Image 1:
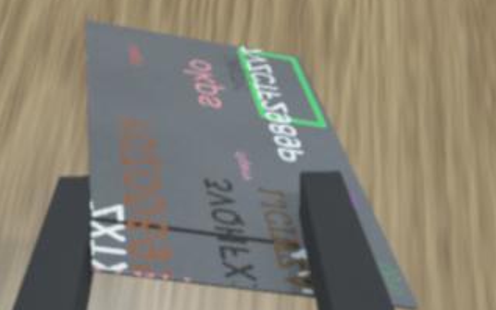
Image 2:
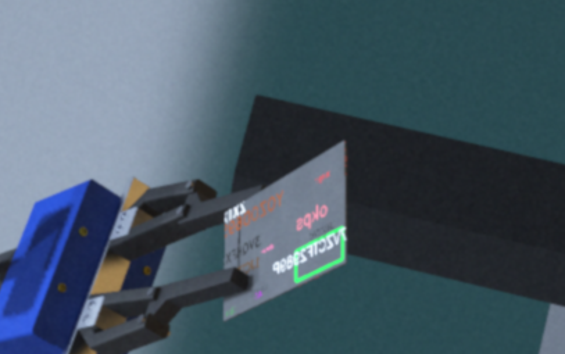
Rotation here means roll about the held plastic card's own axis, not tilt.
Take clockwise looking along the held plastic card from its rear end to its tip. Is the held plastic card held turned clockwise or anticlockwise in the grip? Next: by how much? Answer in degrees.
clockwise, 15°
